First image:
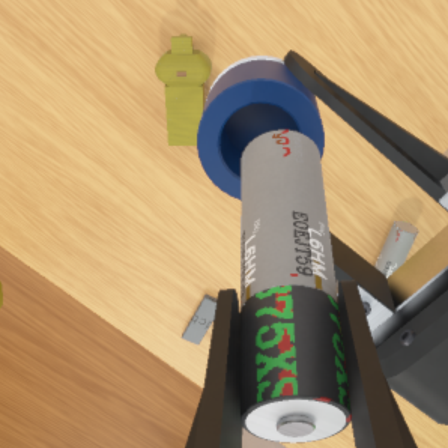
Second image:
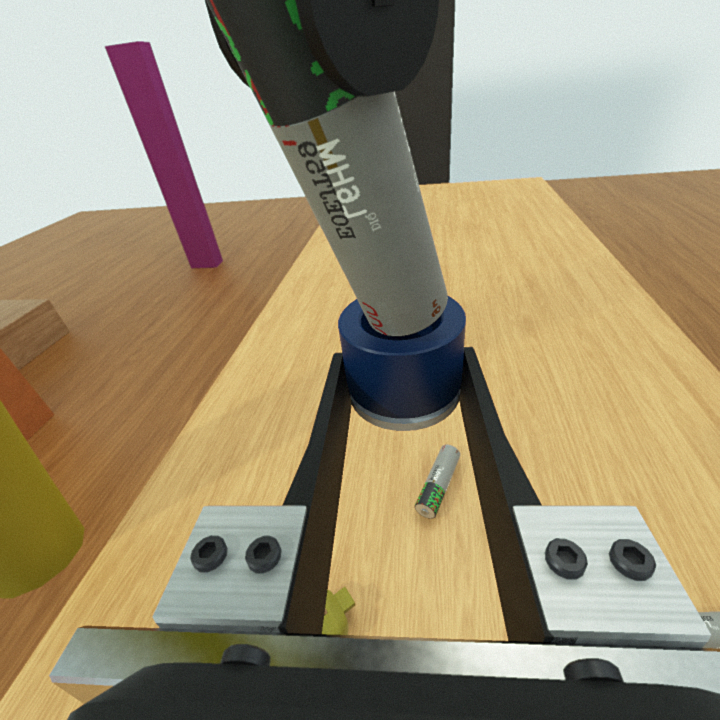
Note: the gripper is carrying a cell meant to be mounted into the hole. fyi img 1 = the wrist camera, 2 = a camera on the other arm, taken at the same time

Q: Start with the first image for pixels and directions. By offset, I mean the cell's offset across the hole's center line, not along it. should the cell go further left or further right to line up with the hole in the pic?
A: further left
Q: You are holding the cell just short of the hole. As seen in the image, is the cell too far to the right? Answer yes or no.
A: Yes
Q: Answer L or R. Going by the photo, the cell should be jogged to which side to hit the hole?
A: L
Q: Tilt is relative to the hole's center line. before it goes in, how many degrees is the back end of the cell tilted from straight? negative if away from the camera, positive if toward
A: -19.3°
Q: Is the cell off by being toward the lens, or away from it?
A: Away from the lens, 2.2 mm.
